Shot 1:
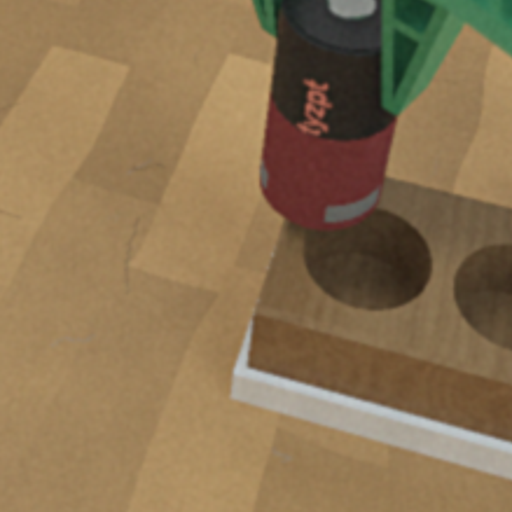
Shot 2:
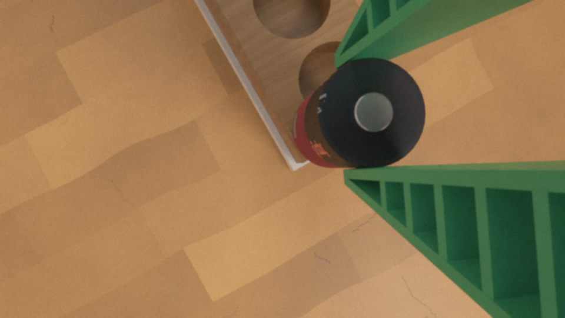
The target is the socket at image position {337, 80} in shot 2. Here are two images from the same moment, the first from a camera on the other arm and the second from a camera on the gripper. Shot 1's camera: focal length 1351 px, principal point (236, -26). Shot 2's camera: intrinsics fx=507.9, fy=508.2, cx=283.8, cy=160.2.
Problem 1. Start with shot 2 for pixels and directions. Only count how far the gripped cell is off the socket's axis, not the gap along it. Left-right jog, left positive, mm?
-3.2 mm
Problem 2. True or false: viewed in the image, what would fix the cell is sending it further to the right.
True
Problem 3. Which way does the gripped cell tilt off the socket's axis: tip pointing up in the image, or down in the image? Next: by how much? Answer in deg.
0.2° down
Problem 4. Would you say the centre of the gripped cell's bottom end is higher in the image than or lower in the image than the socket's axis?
Lower
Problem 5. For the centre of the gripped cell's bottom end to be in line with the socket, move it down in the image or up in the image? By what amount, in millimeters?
17.2 mm up
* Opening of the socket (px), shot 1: (367, 256)
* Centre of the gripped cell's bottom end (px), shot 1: (319, 182)
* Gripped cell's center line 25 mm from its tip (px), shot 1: (334, 99)
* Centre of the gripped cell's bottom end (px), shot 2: (331, 129)
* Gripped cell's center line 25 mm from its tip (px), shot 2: (348, 122)
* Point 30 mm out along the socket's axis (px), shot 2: (358, 62)
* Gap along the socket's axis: 5.5 mm
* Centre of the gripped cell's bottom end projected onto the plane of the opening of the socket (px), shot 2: (328, 130)
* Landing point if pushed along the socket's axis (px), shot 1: (317, 199)
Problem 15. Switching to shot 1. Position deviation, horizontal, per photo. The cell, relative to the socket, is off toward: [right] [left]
Left
